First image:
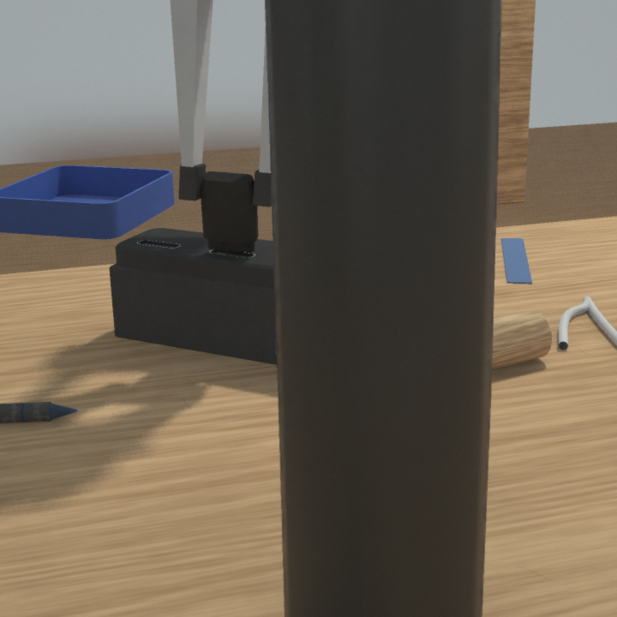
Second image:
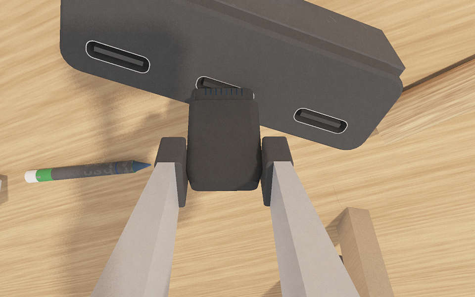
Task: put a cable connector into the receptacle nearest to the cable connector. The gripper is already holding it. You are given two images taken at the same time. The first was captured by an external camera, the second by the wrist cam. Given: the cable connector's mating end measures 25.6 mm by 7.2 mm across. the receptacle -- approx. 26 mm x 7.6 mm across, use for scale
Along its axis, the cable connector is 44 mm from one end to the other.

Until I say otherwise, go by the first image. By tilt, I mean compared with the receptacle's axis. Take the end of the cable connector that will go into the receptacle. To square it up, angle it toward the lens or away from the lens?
Toward the lens
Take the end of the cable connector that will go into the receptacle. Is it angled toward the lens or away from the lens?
Away from the lens
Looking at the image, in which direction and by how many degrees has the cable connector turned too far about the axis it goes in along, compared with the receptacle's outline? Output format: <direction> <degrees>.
counterclockwise 18
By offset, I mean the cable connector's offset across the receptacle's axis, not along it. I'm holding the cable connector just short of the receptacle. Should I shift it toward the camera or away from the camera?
I should shift it toward the camera.
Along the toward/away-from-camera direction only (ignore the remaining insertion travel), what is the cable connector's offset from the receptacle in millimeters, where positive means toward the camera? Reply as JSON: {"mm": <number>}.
{"mm": -0.9}
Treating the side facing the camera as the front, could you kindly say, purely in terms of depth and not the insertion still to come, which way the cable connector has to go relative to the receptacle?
Toward the front
